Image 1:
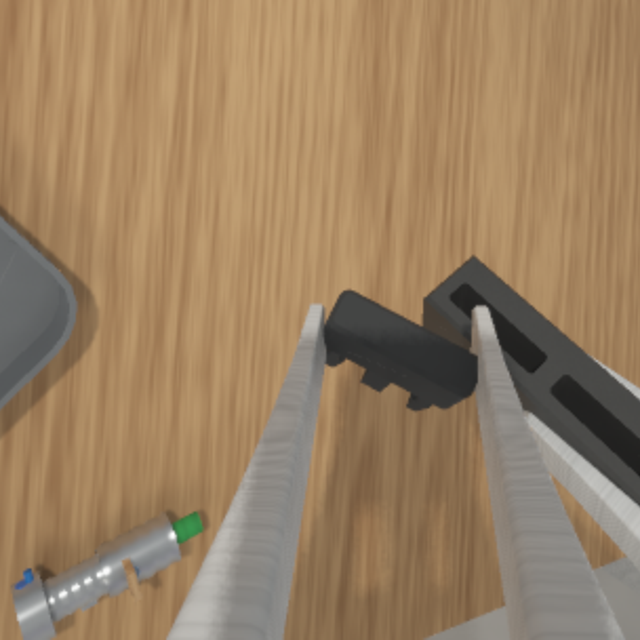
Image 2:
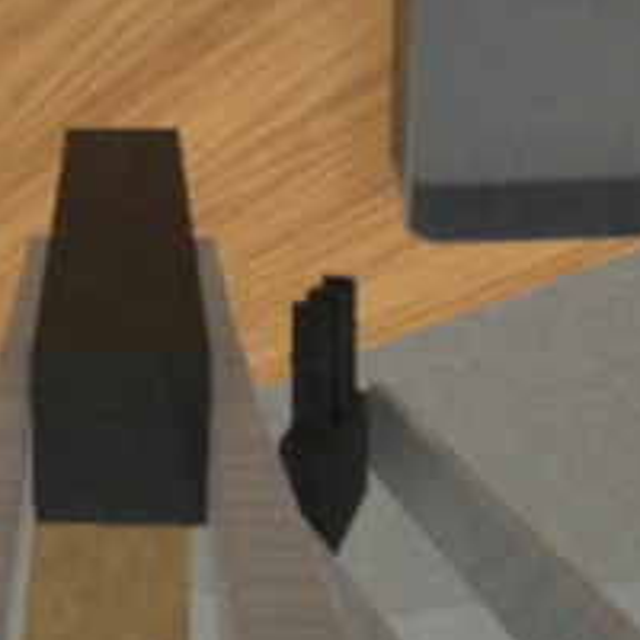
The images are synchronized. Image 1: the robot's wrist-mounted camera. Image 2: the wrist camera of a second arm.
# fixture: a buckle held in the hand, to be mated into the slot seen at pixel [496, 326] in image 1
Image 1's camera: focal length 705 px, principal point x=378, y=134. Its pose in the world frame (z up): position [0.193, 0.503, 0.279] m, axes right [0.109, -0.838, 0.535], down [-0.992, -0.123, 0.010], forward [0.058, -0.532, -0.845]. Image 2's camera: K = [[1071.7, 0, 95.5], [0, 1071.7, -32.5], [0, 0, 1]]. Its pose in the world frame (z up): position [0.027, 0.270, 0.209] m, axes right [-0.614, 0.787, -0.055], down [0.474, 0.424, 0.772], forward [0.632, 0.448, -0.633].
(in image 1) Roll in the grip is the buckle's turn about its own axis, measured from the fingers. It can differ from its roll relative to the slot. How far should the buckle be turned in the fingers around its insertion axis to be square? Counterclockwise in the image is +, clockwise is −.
24°

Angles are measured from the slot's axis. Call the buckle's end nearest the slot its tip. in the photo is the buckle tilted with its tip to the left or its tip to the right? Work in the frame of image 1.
left

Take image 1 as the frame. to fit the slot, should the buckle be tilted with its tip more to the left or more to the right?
right

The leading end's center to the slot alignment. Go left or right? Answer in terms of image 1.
Right

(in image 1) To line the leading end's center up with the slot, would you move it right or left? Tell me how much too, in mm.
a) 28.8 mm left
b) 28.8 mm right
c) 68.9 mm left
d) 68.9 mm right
b

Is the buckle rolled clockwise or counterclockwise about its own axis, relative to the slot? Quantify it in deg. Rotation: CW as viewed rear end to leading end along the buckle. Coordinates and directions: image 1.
23 degrees counterclockwise

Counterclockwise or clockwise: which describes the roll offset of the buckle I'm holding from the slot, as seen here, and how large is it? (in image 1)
Counterclockwise, 23°.

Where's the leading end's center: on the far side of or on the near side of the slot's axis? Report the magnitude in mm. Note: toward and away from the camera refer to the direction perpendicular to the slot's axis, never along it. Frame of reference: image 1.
19.2 mm to the near side

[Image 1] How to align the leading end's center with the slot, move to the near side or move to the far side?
Far side

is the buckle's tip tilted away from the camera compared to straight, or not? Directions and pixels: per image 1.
yes

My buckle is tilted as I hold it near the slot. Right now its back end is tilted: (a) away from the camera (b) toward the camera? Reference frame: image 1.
b
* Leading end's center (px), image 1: x=374, y=376
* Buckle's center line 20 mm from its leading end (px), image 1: x=389, y=360
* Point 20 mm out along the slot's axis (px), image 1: x=505, y=290
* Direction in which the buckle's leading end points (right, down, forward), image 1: [-0.17, 0.48, 0.86]
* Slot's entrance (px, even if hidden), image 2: x=133, y=299
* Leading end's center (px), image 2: x=325, y=289
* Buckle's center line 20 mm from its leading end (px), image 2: x=325, y=409
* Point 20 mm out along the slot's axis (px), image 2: x=132, y=411
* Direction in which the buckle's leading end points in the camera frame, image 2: [0.02, -1.00, 0.07]
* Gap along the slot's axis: 3.4 mm
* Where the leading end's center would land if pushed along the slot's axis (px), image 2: x=326, y=270
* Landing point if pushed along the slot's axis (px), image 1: x=375, y=381

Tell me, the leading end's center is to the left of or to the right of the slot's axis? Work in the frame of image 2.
Right

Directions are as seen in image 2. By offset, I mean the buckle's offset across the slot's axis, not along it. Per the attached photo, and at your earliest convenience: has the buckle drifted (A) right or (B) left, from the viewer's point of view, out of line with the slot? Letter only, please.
A
